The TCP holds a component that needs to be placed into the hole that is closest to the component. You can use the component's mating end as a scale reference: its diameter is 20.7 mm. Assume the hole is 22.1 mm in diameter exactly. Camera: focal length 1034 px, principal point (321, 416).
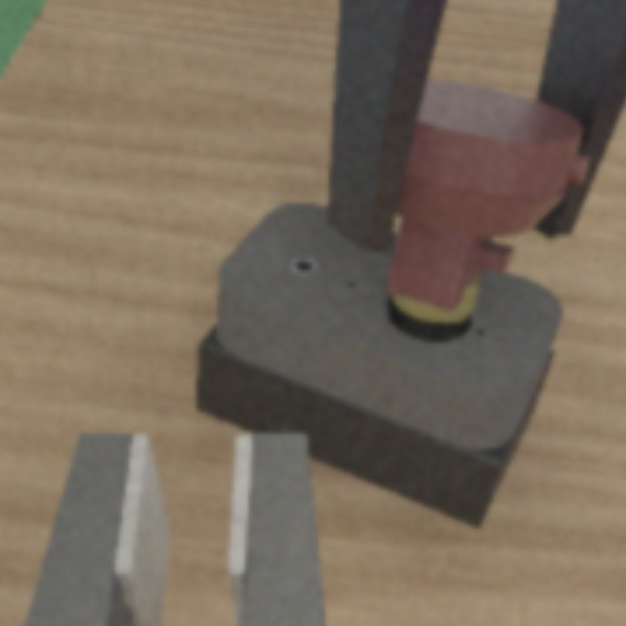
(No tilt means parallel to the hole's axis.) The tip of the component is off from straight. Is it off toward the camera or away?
toward
